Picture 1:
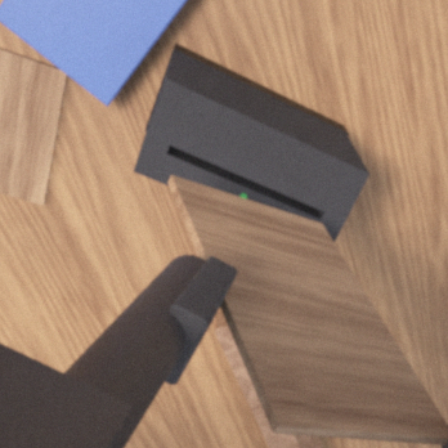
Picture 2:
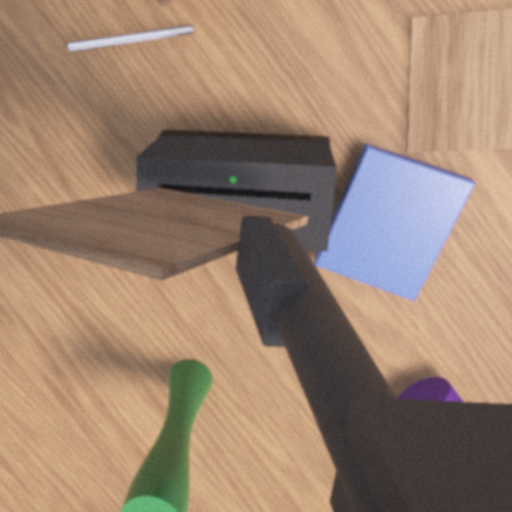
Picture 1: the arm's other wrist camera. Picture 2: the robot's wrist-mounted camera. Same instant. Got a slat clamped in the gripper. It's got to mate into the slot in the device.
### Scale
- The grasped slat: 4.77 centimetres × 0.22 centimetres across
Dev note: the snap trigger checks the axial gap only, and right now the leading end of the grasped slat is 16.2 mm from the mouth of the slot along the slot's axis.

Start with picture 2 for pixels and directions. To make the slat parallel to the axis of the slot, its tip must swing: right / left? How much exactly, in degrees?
Left, 20°
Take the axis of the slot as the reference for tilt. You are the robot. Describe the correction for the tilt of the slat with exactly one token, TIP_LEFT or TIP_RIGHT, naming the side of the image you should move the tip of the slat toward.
TIP_LEFT
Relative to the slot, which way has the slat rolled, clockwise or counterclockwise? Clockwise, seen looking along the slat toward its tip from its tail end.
Clockwise
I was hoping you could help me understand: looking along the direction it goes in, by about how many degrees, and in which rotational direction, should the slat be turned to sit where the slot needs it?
3° counterclockwise
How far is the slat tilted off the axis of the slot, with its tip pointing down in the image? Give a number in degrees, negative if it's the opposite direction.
7
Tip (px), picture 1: (250, 204)
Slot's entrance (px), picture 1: (248, 184)
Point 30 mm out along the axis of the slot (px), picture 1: (253, 223)
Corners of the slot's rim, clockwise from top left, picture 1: (169, 145), (324, 212), (320, 219), (166, 153)
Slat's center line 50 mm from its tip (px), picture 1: (317, 328)
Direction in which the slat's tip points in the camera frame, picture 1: [-0.39, -0.70, 0.60]
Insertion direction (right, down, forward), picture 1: [-0.16, -0.54, 0.83]
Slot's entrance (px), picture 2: (232, 192)
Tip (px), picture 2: (228, 204)
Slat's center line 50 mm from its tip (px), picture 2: (140, 226)
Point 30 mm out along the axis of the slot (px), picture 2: (224, 218)
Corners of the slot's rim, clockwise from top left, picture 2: (157, 183), (311, 192), (310, 201), (157, 191)
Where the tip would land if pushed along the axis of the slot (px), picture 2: (232, 191)
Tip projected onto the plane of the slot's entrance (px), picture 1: (248, 184)
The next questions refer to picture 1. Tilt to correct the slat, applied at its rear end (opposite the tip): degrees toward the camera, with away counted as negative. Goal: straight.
16°
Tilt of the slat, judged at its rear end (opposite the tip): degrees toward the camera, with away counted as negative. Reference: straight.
-16°
